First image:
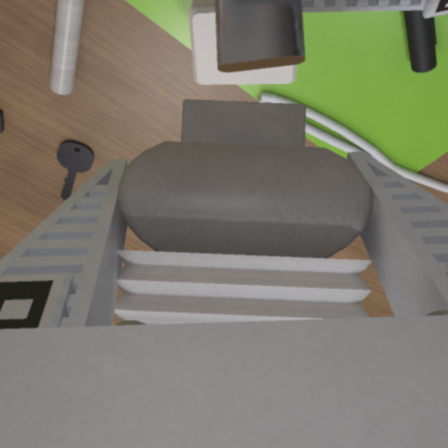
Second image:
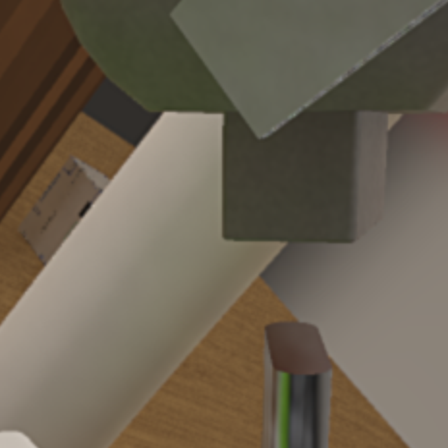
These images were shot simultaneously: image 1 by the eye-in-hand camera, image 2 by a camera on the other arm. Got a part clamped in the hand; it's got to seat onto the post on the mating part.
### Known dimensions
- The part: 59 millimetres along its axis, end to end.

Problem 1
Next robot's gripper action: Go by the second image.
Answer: Tilt the part's back end 4° toward the camera, pivoting on its leading end. Twist it 14° counterclockwise, as seen from its back end. Move the part 0.9 mm left and 4.6 mm toward the camera. Then guide it straight on.
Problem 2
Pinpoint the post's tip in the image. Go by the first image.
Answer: (260, 64)
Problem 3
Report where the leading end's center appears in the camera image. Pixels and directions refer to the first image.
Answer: (242, 109)
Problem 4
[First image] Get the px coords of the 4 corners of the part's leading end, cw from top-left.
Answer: (182, 98), (306, 103), (296, 118), (184, 114)
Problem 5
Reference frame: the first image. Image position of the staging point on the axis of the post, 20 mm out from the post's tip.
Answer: (264, 148)
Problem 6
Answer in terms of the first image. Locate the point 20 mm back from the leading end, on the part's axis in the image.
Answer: (239, 195)
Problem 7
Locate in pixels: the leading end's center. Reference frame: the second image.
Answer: (309, 229)
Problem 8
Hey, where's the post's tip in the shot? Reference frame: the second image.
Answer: (296, 345)
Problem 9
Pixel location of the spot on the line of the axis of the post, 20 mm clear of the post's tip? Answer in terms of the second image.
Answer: (303, 135)
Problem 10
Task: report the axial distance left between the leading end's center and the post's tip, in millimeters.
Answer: 10.7
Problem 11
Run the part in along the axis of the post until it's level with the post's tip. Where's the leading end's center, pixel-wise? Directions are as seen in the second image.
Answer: (305, 334)
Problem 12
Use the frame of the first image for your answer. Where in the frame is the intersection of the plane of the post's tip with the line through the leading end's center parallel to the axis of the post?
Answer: (240, 64)
